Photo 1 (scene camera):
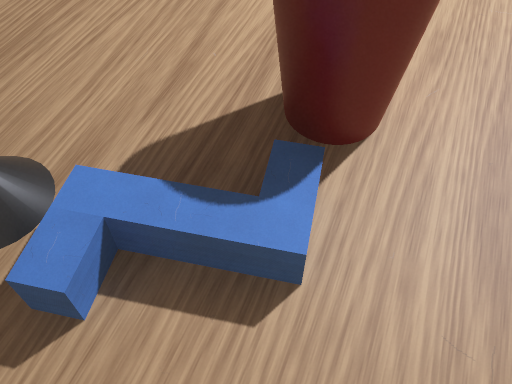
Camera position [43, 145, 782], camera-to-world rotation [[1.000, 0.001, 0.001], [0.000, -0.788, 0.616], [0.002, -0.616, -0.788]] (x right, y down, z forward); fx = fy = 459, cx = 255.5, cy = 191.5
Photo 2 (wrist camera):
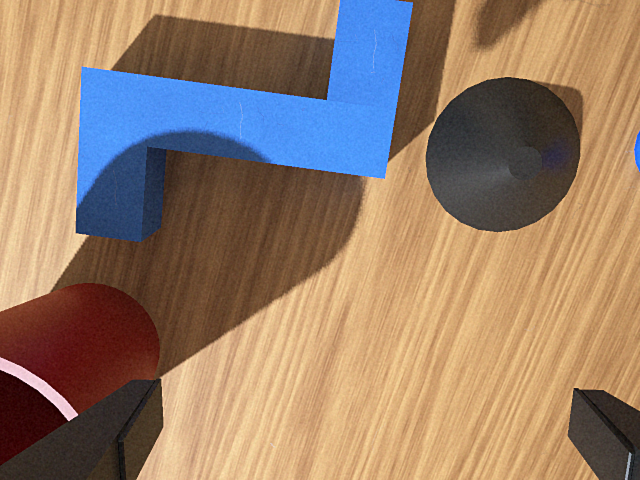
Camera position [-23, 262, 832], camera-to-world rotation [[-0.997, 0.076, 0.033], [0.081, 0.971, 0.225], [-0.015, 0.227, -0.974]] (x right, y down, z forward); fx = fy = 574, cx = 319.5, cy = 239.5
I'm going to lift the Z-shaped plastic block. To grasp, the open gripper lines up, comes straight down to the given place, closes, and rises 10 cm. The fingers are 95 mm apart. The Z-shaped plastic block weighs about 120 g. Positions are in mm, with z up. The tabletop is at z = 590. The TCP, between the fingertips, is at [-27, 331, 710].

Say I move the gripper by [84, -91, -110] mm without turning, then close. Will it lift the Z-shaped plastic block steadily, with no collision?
No

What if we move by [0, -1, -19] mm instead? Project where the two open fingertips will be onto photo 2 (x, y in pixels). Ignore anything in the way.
[182, 361] and [540, 369]

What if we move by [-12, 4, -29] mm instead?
[234, 362] and [569, 369]
